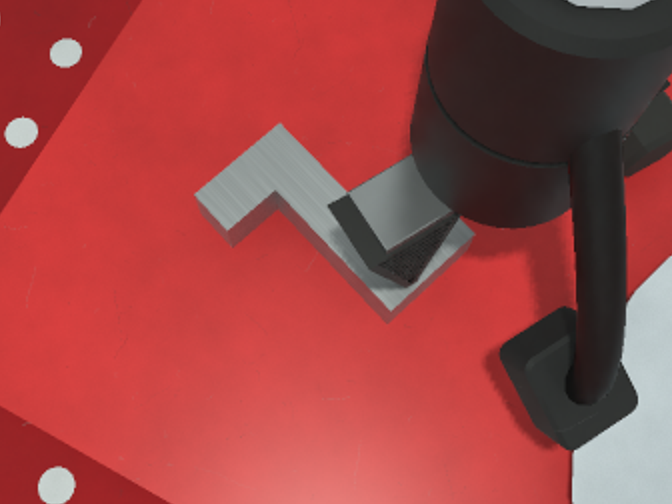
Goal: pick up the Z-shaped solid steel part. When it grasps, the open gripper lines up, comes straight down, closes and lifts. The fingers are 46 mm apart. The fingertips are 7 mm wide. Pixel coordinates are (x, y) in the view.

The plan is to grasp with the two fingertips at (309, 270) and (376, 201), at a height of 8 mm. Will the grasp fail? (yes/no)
no
